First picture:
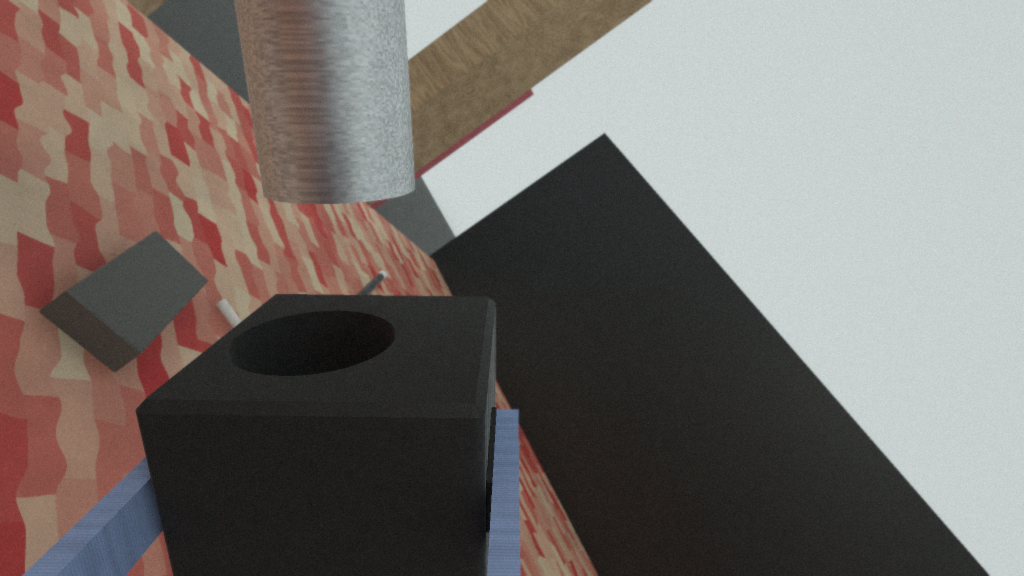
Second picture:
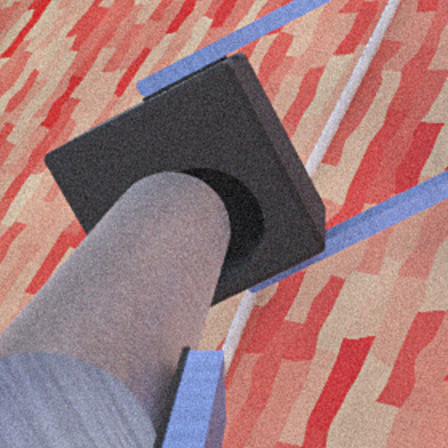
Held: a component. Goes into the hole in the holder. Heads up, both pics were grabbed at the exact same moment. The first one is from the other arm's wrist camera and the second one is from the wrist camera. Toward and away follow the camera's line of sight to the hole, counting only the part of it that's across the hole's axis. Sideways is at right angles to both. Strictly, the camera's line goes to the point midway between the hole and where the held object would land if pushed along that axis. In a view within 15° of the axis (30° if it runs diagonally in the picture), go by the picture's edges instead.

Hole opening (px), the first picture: [314, 338]
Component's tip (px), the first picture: [341, 189]
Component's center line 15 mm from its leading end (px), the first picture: [332, 101]
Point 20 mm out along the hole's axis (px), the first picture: [304, 239]
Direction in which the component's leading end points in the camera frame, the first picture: [0.00, 0.94, 0.34]
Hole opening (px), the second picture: [203, 227]
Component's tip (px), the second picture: [171, 229]
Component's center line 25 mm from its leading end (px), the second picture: [152, 263]
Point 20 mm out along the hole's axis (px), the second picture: [191, 250]
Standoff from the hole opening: 29.5 mm
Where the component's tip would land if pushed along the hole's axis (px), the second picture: [191, 198]
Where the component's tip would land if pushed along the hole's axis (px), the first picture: [354, 341]

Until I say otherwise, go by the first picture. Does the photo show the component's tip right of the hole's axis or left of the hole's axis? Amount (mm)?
7.3 mm right

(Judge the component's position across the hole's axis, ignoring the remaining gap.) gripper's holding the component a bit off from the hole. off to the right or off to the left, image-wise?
to the right

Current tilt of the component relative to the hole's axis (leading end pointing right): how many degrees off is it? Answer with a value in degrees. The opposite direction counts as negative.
1

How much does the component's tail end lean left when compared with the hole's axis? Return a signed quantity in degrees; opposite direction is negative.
1

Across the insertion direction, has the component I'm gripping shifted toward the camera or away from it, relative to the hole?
It has shifted toward the camera.

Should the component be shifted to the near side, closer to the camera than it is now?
No

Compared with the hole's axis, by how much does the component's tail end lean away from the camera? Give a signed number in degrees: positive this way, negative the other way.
-1

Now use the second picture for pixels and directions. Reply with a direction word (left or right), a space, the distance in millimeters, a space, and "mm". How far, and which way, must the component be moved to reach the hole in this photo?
right 6.3 mm

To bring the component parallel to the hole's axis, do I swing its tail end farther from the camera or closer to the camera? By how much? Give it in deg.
1 degree farther

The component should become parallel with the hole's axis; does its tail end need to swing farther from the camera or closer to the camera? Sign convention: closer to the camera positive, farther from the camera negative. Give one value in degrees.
-1
